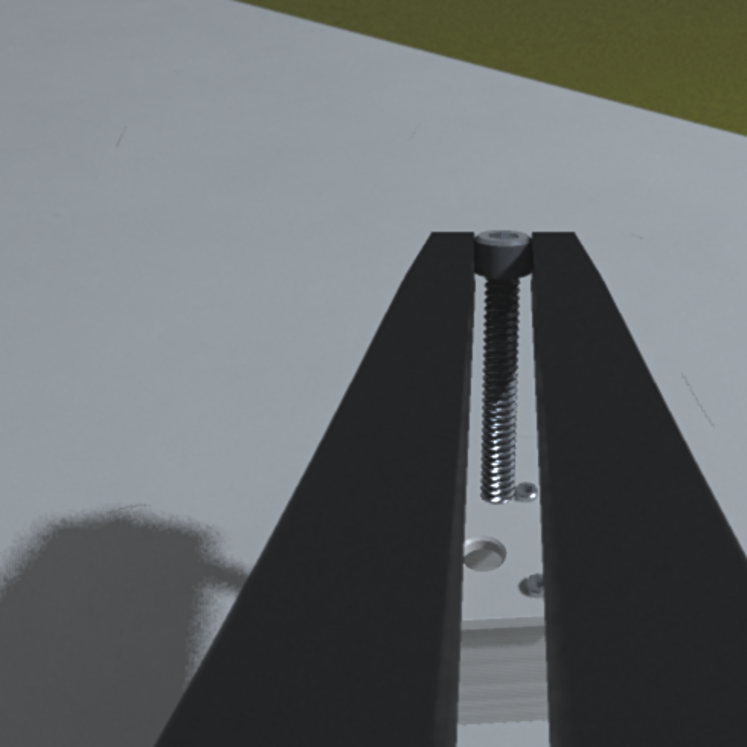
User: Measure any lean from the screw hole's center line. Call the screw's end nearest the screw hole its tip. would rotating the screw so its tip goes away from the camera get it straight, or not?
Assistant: yes
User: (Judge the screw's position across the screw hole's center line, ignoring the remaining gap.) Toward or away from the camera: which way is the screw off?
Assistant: Away from the camera
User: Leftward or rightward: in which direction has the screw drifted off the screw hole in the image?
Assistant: Rightward
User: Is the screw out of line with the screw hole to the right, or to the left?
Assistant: right
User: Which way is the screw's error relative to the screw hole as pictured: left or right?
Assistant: Right
